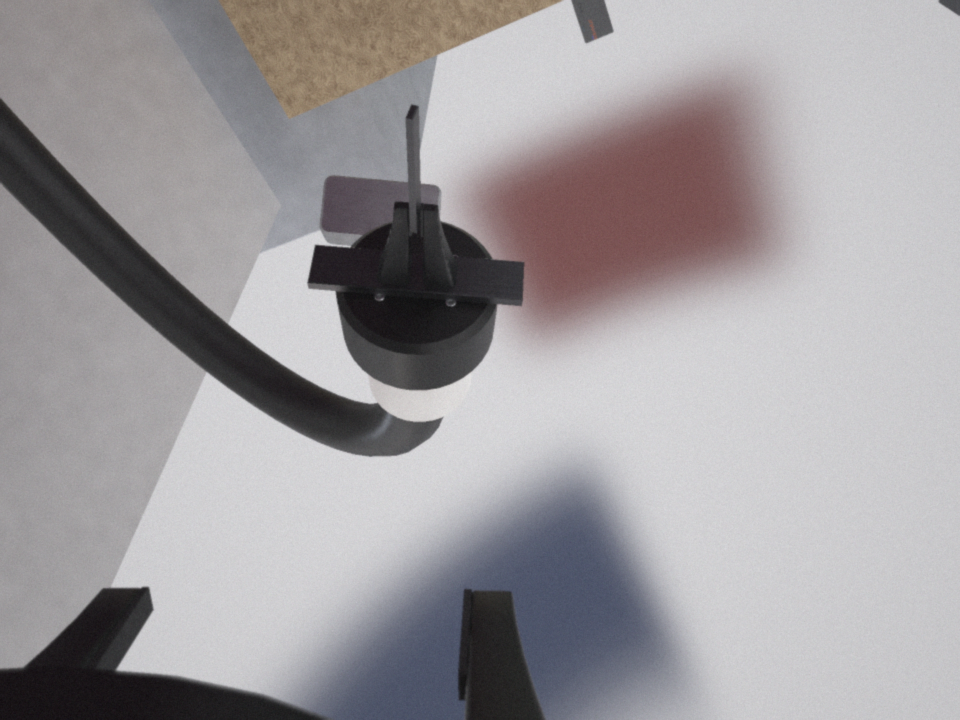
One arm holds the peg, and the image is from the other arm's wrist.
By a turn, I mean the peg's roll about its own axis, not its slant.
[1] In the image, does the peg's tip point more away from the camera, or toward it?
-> Toward
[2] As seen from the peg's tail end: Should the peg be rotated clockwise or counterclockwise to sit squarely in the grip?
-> Clockwise
